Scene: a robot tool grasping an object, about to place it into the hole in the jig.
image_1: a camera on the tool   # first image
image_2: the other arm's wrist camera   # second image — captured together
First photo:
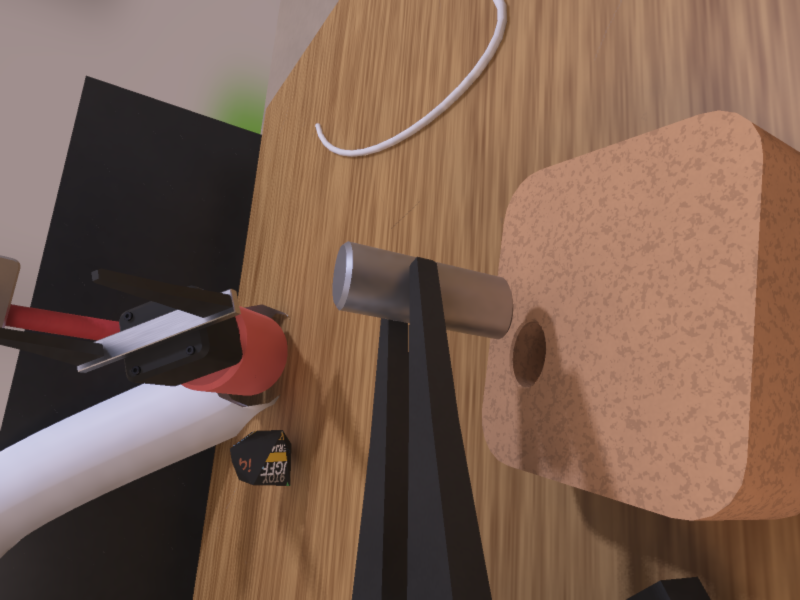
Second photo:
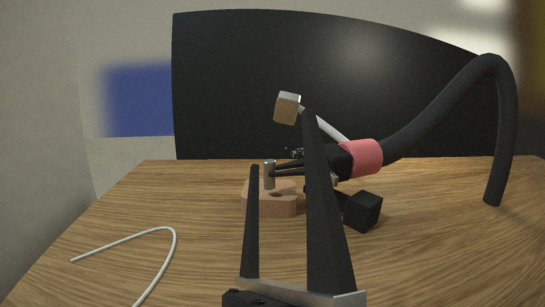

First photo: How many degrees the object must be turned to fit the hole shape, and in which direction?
20° clockwise
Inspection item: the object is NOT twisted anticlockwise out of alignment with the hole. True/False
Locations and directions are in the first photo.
False
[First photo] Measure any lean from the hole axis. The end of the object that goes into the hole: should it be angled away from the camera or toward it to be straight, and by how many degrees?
Away from the camera, 7°
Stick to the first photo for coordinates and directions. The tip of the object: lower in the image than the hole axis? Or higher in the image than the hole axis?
Higher
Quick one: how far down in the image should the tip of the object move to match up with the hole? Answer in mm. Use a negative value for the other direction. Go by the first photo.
9.8
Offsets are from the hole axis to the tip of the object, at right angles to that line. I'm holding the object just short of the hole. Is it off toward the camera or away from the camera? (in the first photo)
It's off away from the camera.
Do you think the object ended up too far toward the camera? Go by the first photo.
No
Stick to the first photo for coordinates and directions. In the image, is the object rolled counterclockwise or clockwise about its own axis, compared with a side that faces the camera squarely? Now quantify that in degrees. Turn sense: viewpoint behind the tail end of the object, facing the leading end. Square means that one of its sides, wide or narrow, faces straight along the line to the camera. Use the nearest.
Counterclockwise, 30 deg
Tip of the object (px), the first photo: (502,308)
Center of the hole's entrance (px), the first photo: (527,353)
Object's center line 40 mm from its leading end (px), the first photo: (348,276)
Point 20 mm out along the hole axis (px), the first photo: (463,341)
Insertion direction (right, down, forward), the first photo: [0.86, 0.19, 0.48]
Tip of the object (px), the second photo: (269,188)
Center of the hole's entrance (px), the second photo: (276,194)
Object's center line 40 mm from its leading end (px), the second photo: (269,162)
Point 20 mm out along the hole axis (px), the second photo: (276,181)
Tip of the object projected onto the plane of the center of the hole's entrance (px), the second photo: (269,194)
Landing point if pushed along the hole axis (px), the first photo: (531,315)
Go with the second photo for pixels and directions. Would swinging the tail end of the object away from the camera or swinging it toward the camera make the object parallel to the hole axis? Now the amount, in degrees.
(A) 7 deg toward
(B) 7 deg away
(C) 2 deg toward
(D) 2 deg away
B
